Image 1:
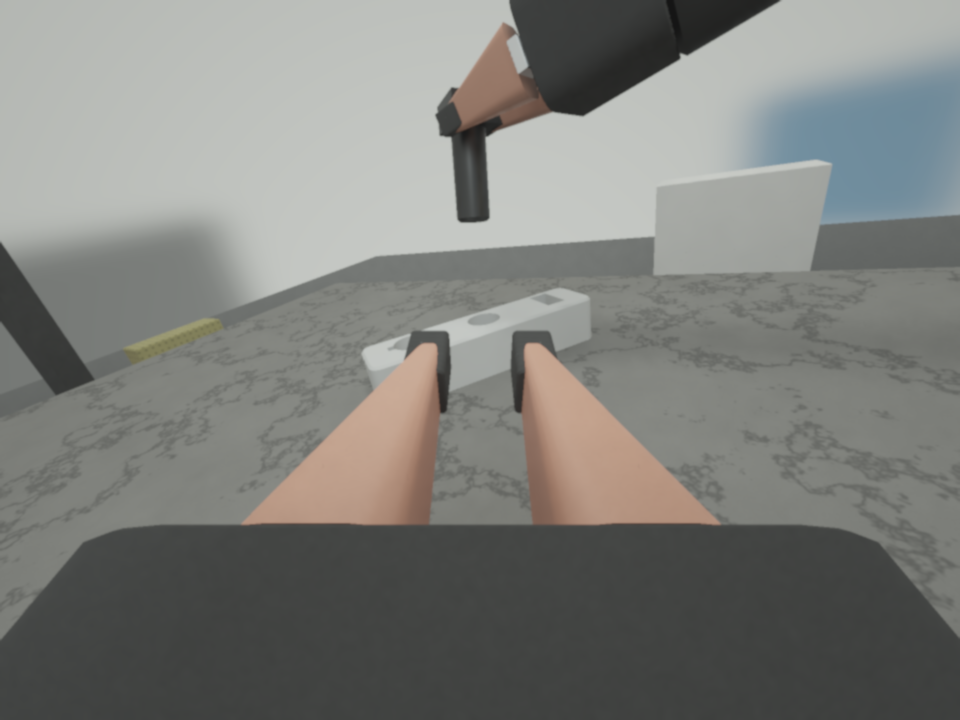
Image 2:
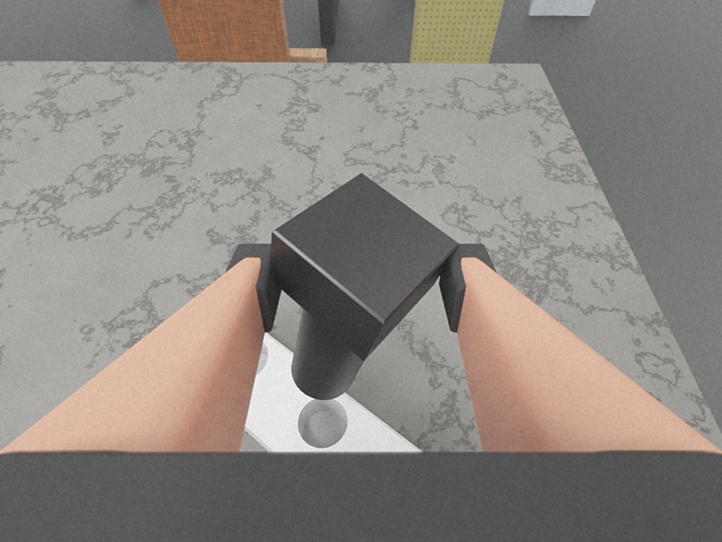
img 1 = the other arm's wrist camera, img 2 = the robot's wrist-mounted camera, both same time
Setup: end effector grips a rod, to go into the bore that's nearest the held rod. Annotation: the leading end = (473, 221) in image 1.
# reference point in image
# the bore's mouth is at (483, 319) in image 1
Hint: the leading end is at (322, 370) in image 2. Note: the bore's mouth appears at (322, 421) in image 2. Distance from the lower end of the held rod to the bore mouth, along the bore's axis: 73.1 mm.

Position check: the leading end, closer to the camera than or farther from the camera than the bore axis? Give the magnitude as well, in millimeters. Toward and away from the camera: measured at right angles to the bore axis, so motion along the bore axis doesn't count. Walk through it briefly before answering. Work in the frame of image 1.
Image 1: leading end at (473, 221), bore at (483, 319)
Image 2: leading end at (322, 370), bore at (322, 421)
Let g be the gap along the axis, d the offset away from image 1's camera, and s the offset to the right in image 1
s ≈ 4.6 mm
In image 1 it looks 70.1 mm out along the axis: 0.94 g + 0.34 d = 70.1
In image 2 it looks 4.7 mm across the axis (right is positive): 0.98 d + 0.21 s = 4.7
Solving: g = 73.2 mm, d = 3.8 mm
=> Farther, 3.8 mm
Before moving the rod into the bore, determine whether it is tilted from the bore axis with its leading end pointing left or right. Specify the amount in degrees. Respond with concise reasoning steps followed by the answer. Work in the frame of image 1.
Leading end at (473, 221)
50 mm back along its center line: (468, 145)
If it were straight, that would be at (461, 143)
The difference has a component of 7.6 px right
At about 1.48 px/mm, that's 7.6 / 1.48 = 5.1 mm
Its back end leans asin(5.1 / 50) = 6° that way, so its leading end points left
=> Left, 6 deg
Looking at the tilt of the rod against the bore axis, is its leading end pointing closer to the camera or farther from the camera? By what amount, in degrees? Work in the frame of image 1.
Closer, 11 deg
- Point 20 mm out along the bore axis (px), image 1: (479, 294)
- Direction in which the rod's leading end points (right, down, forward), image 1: [0.06, 0.97, 0.24]
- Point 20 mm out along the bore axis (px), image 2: (319, 409)
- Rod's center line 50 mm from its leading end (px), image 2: (348, 301)
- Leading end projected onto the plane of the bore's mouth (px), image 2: (333, 425)
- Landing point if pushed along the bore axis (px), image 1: (489, 316)
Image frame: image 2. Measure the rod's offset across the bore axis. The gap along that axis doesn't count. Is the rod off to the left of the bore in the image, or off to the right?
It's off to the right.
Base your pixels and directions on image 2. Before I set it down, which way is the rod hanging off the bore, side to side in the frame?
Right
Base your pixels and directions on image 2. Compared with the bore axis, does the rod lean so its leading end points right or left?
Left
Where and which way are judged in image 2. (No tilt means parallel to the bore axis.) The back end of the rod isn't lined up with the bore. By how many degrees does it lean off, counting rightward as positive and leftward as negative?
+12°
